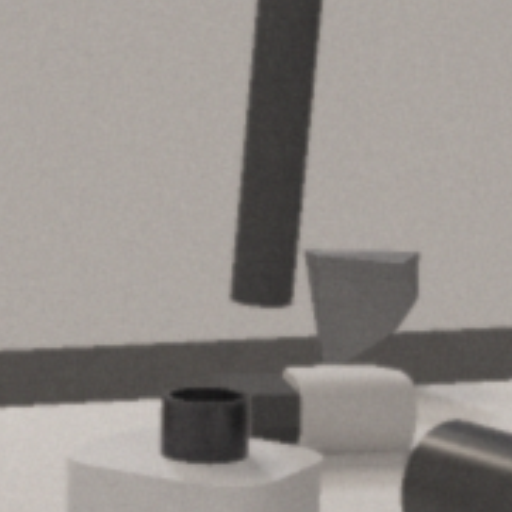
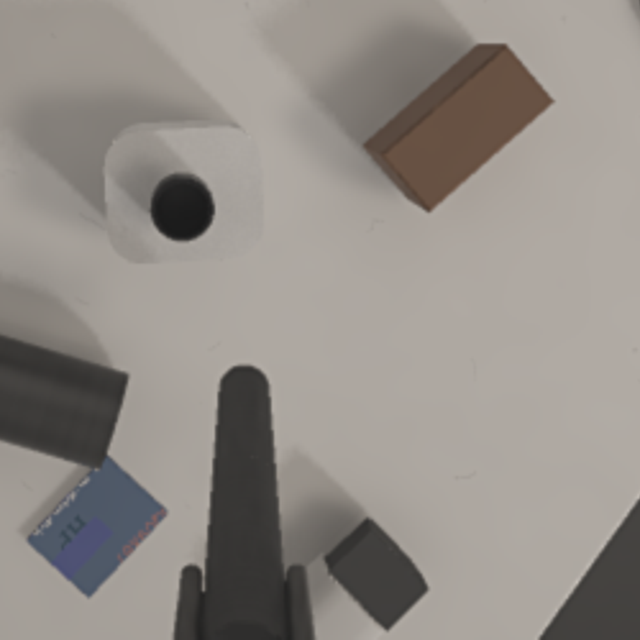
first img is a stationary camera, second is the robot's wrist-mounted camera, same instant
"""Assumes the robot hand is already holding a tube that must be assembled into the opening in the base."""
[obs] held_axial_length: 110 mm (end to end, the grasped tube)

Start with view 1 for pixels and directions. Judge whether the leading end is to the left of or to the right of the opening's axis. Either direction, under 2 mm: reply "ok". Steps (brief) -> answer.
Leading end at (261, 300), opening at (205, 395)
Gap along the axis ≈ 9.6 mm
Pushed straight in, it lands at (259, 349)
Its miss has a component of 52.2 px to the right
Scale that way ≈ 5.41 px/mm
Offset = 52.2 / 5.41 = 9.6 mm
Answer: Right
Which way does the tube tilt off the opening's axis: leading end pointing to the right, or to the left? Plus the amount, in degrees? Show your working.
Leading end at (261, 300)
50 mm back along its center line: (286, 40)
If it were straight, that would be at (269, 39)
The difference has a component of 16.3 px to the right
At about 5.35 px/mm, that's 16.3 / 5.35 = 3.0 mm
Its rear end leans asin(3.0 / 50) = 3° that way, so its leading end points to the left
Answer: 3° left
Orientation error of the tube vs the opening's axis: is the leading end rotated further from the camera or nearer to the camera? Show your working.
If it were straight, the tube would be seen about 80° from end-on
It's seen about 78° from end-on
Its rear end leans 80 - 78 = 2° nearer to the camera, so its leading end points further from the camera
Answer: Further
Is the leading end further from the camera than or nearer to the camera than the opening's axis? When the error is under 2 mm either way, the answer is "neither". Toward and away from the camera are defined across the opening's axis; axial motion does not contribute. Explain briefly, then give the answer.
Leading end at (261, 300), opening at (205, 395)
Gap along the axis ≈ 9.6 mm
Pushed straight in, it lands at (259, 349)
Its miss has a component of 46.9 px further from the camera
Scale that way ≈ 1.1 px/mm
Offset = 46.9 / 1.1 = 42.6 mm
Answer: Further
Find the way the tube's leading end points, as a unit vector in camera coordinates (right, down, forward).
[-0.07, 0.96, 0.28]
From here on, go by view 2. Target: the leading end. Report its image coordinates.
(244, 390)
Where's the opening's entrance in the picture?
(182, 209)
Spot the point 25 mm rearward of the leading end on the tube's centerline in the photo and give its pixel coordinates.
(244, 428)
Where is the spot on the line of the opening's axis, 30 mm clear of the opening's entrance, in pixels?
(184, 231)
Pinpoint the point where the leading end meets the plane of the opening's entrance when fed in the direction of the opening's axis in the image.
(241, 377)
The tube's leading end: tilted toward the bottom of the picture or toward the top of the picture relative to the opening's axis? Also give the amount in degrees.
0°
